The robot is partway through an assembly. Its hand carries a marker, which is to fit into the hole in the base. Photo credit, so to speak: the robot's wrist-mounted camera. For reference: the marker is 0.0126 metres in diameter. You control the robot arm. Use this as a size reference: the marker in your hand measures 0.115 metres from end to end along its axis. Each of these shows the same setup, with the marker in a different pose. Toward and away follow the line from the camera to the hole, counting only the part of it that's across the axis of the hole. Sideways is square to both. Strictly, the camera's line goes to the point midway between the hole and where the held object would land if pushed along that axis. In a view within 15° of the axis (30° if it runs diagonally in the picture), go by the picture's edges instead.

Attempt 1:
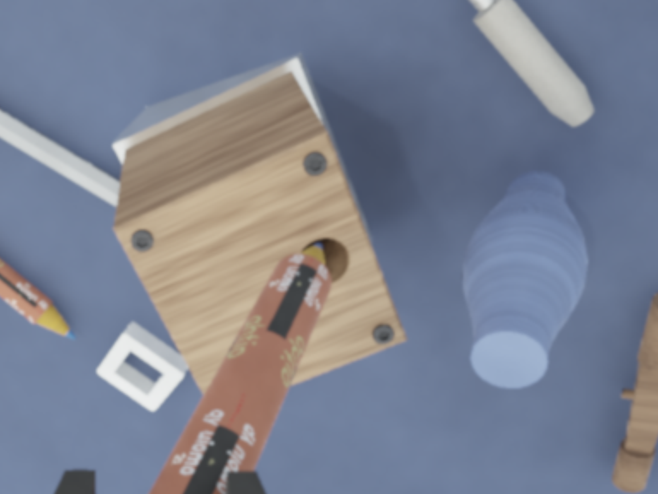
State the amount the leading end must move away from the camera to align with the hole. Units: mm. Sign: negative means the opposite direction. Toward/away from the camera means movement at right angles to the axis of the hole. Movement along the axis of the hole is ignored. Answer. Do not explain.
15.3

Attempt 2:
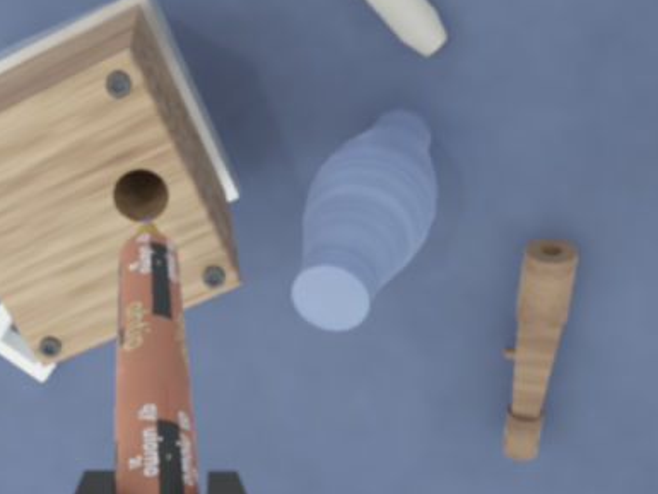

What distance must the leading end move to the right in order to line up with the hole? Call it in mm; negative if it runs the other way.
-1.9

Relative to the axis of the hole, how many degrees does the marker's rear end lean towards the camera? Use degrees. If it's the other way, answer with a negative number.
-5.9

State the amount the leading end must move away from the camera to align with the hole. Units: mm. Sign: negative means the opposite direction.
-2.1

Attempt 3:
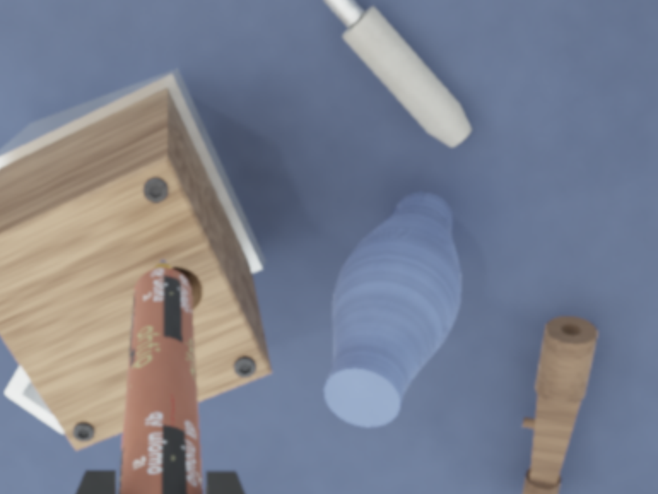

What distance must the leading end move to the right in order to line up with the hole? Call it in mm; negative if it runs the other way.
2.9

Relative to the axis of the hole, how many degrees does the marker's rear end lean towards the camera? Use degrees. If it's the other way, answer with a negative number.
0.5

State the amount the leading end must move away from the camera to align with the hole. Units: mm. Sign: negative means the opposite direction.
9.2
